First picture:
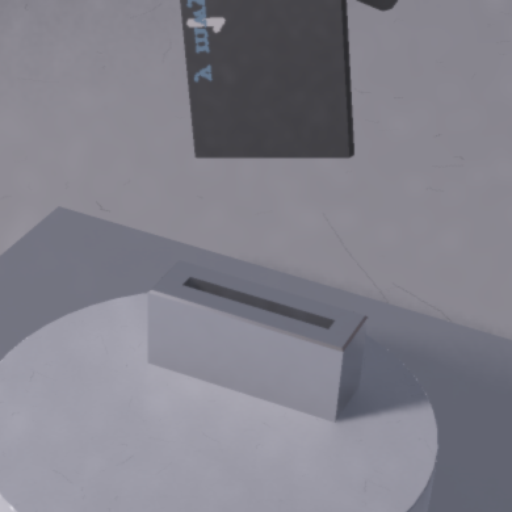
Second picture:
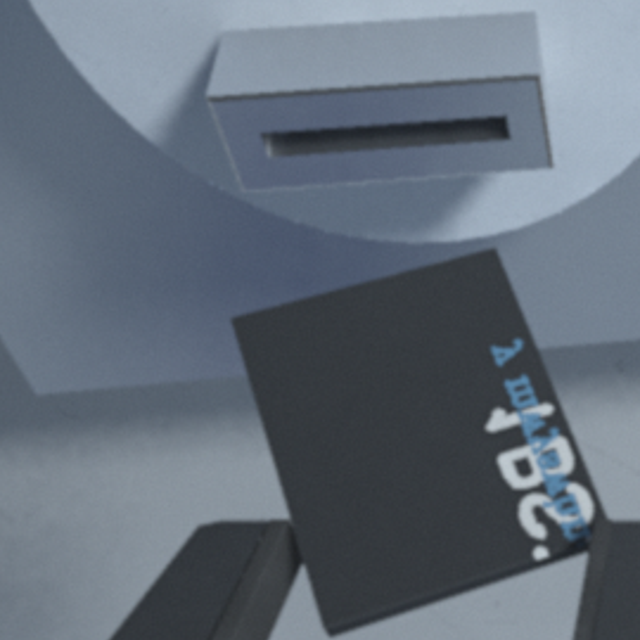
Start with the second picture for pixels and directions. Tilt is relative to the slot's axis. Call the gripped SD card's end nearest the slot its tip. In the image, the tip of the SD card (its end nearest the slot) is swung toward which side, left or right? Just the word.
left
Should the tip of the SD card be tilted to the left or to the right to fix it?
The tip should be tilted to the right.
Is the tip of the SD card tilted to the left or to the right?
The tip is tilted to the left.
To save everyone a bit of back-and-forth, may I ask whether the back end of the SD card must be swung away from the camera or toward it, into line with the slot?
Toward
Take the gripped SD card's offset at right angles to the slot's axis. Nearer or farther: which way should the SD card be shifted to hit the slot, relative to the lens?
Nearer
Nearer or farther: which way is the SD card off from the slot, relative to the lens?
Farther
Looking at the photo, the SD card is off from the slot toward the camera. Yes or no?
No
